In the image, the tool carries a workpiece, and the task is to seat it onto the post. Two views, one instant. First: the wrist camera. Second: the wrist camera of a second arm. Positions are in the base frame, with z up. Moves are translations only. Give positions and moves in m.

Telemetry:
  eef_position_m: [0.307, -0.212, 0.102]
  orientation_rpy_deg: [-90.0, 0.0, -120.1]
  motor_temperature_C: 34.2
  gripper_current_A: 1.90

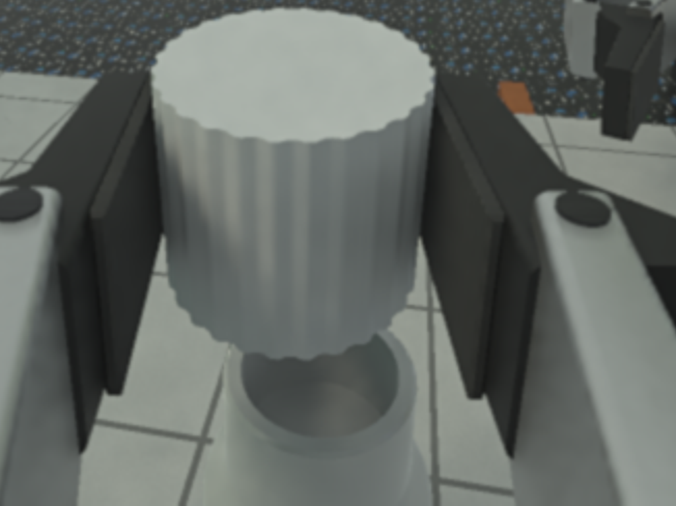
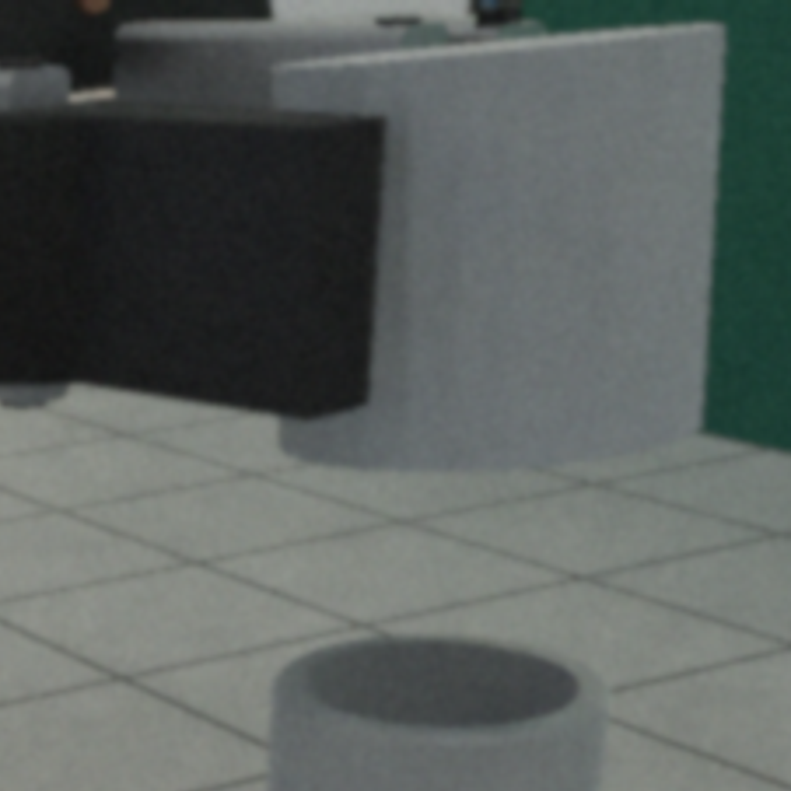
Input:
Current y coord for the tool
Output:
-0.212
